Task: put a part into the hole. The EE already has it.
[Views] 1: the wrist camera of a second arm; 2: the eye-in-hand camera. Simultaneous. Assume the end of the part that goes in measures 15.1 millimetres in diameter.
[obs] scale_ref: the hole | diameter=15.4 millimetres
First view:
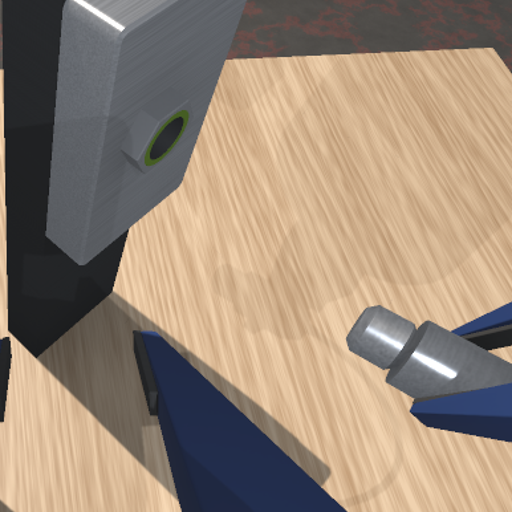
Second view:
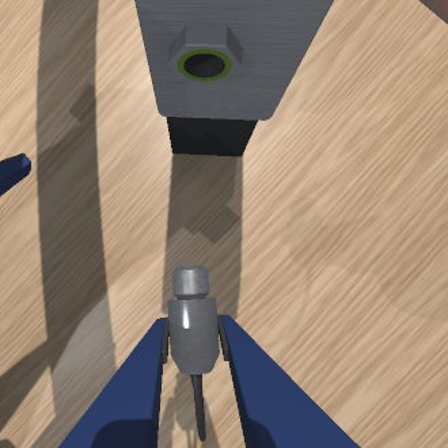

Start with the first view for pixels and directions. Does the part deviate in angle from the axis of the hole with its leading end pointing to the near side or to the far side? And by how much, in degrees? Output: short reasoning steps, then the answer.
If it were straight, the part would be seen about 92° from end-on
It's seen about 94° from end-on
Its tail end leans 94 - 92 = 2° to the far side, so its leading end points to the near side
Answer: Near side, 2°
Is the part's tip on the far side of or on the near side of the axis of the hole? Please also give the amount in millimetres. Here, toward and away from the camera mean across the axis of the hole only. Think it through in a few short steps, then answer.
The first view: leading end at (356, 323), hole at (166, 138)
The second view: leading end at (189, 265), hole at (204, 66)
Let g be the gap along the axis, d the offset away from the first view's camera, and s the offset downward in the first view
s ≈ 10.5 mm
In the first view it looks 73.6 mm out along the axis: 0.94 g + 0.33 d - 0.01 s = 73.6
In the second view it looks 0.0 mm across the axis (right is positive): 0.64 d - 0.77 s = 0.0
Solving: g = 74.0 mm, d = 12.6 mm
Answer: Far side, 12.6 mm
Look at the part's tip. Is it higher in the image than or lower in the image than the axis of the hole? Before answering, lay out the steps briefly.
Leading end at (356, 323), hole at (166, 138)
Gap along the axis ≈ 73.7 mm
Pushed straight in, it lands at (156, 173)
Its miss has a component of 34.3 px toward the bottom of the picture
Scale that way ≈ 3.26 px/mm
Offset = 34.3 / 3.26 = 10.5 mm
Answer: Lower
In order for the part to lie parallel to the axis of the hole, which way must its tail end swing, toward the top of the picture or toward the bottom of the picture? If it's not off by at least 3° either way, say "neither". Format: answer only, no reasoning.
Down
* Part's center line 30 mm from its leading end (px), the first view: (468, 385)
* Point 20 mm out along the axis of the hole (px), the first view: (219, 176)
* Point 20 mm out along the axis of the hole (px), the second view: (200, 120)
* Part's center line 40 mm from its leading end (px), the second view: (195, 362)
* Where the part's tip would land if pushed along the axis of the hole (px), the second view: (202, 89)
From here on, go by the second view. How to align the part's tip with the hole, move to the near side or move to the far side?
Near side
